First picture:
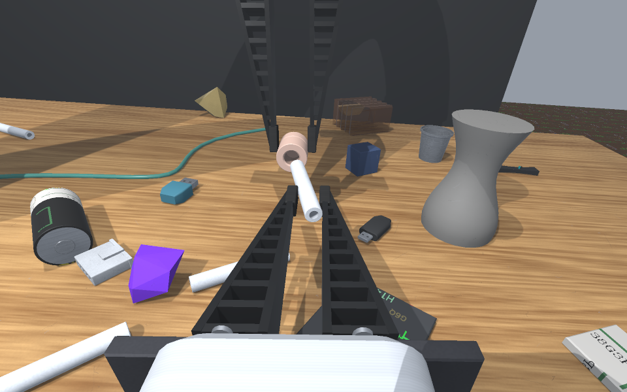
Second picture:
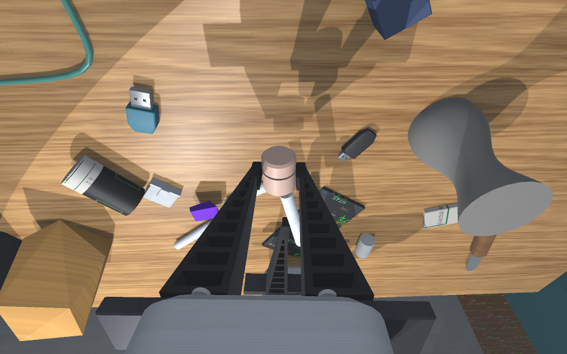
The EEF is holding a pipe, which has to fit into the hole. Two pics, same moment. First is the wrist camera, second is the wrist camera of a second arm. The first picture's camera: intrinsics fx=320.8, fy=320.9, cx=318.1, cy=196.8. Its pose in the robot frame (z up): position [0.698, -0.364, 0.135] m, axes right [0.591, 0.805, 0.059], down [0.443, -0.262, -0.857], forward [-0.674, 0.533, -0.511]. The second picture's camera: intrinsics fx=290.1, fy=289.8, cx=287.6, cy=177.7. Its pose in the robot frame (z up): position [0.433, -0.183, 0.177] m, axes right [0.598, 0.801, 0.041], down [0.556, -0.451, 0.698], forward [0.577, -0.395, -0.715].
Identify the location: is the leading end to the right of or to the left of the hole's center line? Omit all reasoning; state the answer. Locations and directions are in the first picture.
Right

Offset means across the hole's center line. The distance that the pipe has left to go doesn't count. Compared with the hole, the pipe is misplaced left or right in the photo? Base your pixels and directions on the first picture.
Right

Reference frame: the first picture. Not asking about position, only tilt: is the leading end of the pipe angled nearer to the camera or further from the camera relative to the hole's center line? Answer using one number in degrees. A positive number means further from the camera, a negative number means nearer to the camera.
+3.0

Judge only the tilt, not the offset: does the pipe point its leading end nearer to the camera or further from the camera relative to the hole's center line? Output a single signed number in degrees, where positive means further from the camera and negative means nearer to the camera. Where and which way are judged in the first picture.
+3.0

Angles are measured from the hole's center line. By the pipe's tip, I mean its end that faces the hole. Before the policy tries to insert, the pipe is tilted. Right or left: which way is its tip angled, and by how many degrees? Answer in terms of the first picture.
Left, 11.8 degrees

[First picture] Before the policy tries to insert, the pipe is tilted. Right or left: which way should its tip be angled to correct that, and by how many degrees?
Right, 11.8 degrees
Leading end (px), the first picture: [297, 166]
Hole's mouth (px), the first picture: [291, 158]
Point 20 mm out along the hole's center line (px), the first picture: [288, 172]
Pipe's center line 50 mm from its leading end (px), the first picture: [311, 208]
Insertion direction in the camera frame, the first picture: [0.01, -0.51, 0.86]
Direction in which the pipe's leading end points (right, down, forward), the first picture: [-0.20, -0.49, 0.85]
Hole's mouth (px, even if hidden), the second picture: [279, 184]
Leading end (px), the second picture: [286, 193]
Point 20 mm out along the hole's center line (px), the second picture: [279, 205]
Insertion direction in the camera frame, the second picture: [0.00, -0.72, -0.70]
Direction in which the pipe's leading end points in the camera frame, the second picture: [-0.21, -0.71, -0.67]
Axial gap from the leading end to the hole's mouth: 9.3 mm
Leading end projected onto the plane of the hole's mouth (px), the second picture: [286, 183]
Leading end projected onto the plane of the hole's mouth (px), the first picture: [298, 160]

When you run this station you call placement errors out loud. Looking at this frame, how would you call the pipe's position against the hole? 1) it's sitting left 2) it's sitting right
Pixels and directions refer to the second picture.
2

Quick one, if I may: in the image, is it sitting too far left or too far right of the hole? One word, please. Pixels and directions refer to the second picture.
right
